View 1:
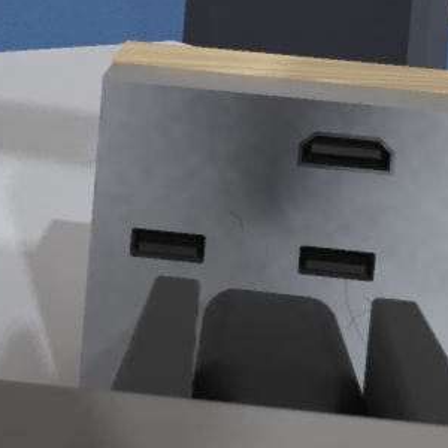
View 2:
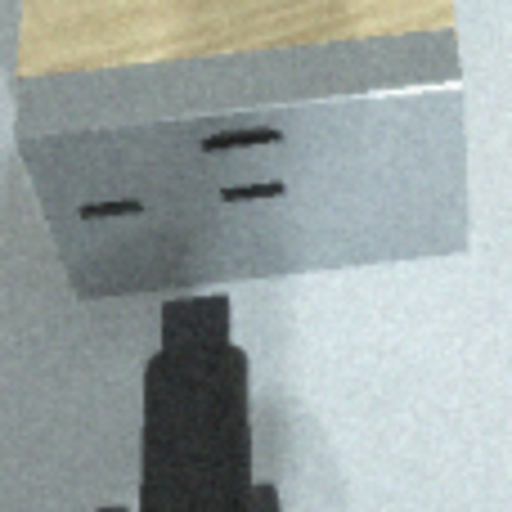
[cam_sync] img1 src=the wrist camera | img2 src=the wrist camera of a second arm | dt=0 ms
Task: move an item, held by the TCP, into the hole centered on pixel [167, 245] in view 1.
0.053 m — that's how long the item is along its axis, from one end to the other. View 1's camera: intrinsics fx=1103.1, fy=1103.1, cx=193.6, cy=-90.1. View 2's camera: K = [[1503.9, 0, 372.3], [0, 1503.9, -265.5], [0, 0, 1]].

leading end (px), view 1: [268, 308]
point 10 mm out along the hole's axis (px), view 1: [161, 267]
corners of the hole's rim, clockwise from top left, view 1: [131, 227], [205, 235], [203, 264], [129, 256]
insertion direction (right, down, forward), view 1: [0.07, -0.04, 1.00]
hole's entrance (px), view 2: [110, 209]
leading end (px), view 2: [197, 304]
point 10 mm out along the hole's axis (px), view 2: [108, 256]
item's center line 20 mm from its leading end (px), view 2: [196, 402]
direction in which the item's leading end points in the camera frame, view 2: [-0.09, -0.52, 0.85]
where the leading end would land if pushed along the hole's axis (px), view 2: [196, 197]
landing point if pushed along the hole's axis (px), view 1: [268, 254]
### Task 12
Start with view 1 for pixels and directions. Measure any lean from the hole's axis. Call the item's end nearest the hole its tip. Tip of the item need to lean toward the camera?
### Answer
Yes
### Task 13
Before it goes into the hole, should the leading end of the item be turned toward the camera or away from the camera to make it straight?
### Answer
toward
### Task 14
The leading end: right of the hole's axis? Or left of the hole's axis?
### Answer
right
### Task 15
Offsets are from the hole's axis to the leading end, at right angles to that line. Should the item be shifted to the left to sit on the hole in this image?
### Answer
Yes
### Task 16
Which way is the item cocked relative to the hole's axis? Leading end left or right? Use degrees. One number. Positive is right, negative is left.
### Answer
0
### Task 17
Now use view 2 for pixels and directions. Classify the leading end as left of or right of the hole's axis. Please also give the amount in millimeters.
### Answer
16 mm right
